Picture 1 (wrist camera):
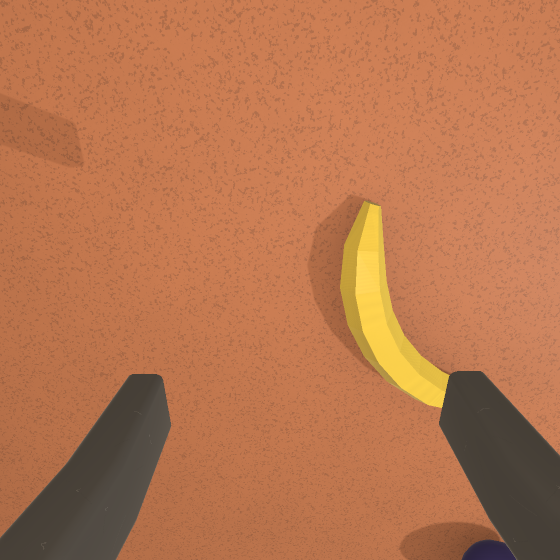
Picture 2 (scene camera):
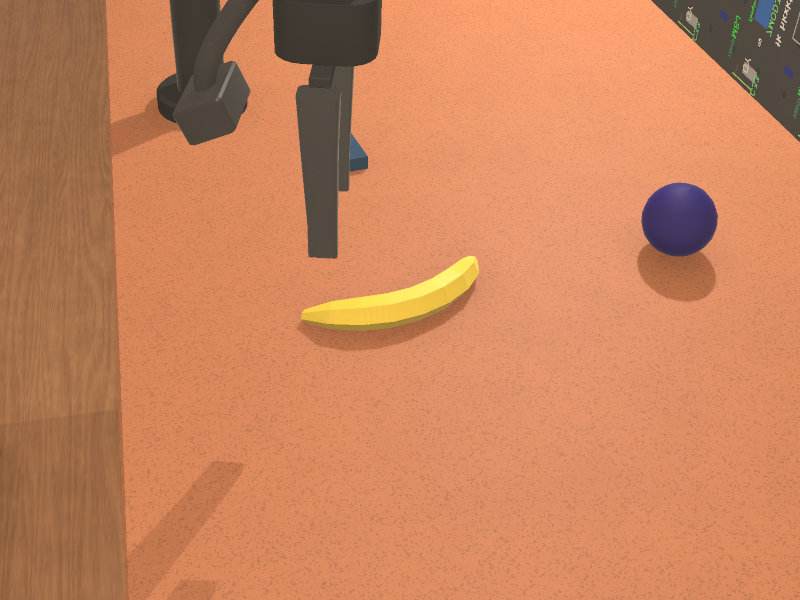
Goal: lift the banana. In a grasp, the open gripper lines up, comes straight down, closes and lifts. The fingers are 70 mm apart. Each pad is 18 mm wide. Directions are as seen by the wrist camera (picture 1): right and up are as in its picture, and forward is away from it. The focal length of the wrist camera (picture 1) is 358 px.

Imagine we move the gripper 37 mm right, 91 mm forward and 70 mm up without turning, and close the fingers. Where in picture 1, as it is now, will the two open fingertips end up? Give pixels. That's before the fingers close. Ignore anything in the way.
(296, 204) and (434, 202)

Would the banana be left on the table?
Yes.

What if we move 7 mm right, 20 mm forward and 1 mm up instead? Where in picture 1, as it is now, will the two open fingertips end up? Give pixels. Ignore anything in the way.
(210, 376) and (435, 374)

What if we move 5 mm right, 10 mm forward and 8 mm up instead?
(195, 363) and (444, 361)

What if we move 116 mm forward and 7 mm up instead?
(230, 321) and (351, 320)

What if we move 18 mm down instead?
(168, 472) and (444, 470)

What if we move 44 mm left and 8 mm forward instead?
(16, 393) and (268, 390)

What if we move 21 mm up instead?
(167, 320) and (443, 317)

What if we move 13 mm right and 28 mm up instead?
(219, 294) and (495, 291)
